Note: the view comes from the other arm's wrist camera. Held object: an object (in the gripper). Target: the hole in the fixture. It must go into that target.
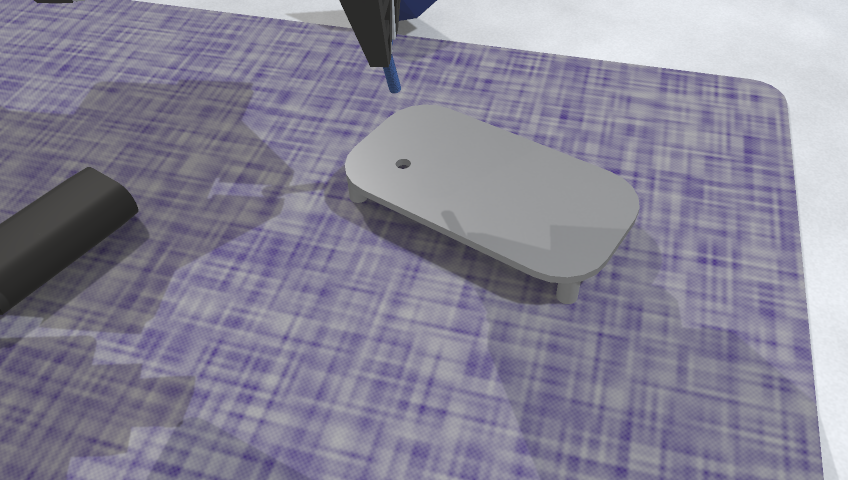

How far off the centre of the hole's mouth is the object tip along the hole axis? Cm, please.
2.28 cm

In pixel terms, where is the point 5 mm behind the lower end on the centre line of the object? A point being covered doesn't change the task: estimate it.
[391, 74]

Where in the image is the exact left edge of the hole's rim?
[395, 164]

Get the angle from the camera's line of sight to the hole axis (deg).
49

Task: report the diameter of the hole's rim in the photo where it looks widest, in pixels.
15

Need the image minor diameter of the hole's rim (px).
10

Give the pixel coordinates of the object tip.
[395, 89]

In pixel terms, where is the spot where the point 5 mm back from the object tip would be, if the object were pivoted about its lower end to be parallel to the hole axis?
[394, 71]

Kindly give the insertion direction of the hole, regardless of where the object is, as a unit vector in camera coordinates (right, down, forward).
[0.02, 0.70, 0.72]

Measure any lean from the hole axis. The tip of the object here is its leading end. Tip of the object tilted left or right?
Right

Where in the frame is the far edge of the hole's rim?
[402, 158]

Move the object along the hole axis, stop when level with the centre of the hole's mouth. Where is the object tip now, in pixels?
[399, 161]

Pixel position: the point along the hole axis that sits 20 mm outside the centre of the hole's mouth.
[399, 100]

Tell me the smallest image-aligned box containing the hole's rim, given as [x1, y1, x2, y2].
[395, 158, 410, 168]

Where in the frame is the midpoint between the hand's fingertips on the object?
[384, 46]

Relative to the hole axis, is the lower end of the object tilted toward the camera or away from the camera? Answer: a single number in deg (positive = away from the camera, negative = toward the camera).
10

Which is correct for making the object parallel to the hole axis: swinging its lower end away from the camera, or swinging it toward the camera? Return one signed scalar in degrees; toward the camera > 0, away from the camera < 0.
10

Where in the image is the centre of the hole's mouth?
[403, 163]

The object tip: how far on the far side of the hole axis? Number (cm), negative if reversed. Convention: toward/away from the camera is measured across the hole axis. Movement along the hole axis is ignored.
0.08

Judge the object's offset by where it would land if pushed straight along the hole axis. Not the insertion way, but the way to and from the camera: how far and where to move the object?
0.8 mm closer to the camera
